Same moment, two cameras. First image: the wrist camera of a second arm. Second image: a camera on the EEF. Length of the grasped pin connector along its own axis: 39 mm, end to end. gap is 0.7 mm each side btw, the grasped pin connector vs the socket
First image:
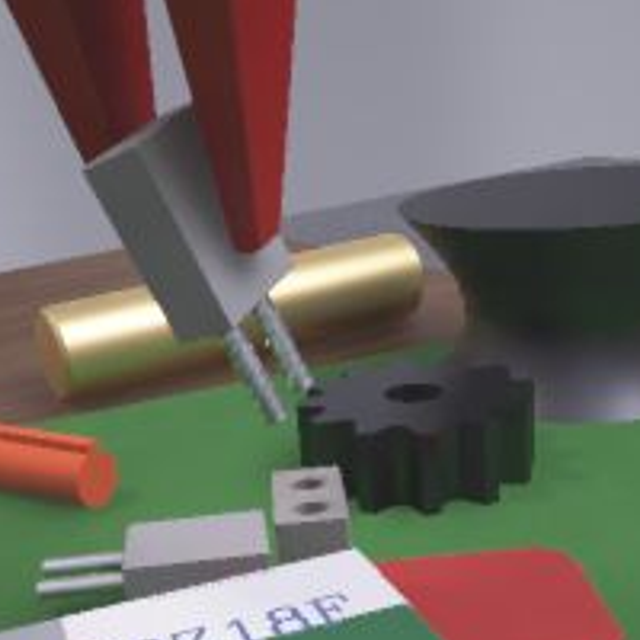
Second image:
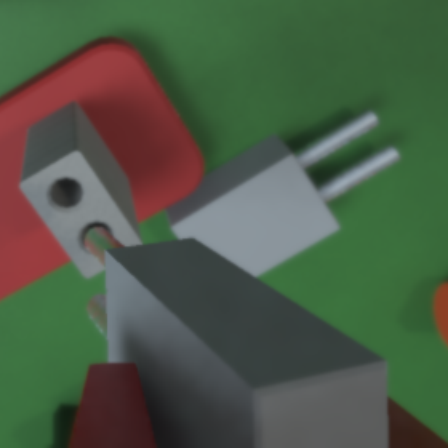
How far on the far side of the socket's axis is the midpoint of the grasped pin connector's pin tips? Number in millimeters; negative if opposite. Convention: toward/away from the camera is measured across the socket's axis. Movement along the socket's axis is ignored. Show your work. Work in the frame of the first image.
The first image: tip at [290, 402], socket at [308, 493]
The second image: tip at [98, 273], socket at [82, 216]
Let g be the gap along the axis, d the offset away from the first image's camera, and s the offset to the right in the first image
s ≈ -1.3 mm
In the first image it looks 12.3 mm out along the axis: 0.91 g + 0.41 d = 12.3
In the second image it looks 6.6 mm out along the axis: 0.5 g + 0.77 d + 0.4 s = 6.6
Solving: g = 13.2 mm, d = 0.7 mm
=> 0.7
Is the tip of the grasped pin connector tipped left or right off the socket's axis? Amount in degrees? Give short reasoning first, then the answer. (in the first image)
Tip at [290, 402]
30 mm back along its center line: [183, 199]
If it were straight, that would be at [269, 171]
The difference has a component of 88.0 px left
At about 8.17 px/mm, that's 88.0 / 8.17 = 10.8 mm
Its rear end leans asin(10.8 / 30) = 21° that way, so its tip points right
=> 21 deg right
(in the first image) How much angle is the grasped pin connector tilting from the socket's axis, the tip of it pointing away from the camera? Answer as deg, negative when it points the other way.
3
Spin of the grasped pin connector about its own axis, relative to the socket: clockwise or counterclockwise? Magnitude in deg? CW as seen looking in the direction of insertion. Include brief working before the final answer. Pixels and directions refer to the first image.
Across its tip, its midline runs from [281, 404] to [299, 400]
Matched to the socket, that would run from [280, 407] to [300, 397]
So it's rolled about 32° clockwise
=> 32 deg clockwise
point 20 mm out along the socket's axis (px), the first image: [295, 353]
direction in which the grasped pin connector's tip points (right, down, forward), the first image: [0.46, 0.80, 0.38]
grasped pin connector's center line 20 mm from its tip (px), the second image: [175, 356]
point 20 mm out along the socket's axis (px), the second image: [87, 312]
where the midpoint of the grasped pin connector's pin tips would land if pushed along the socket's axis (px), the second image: [92, 216]
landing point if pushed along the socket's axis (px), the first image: [298, 492]
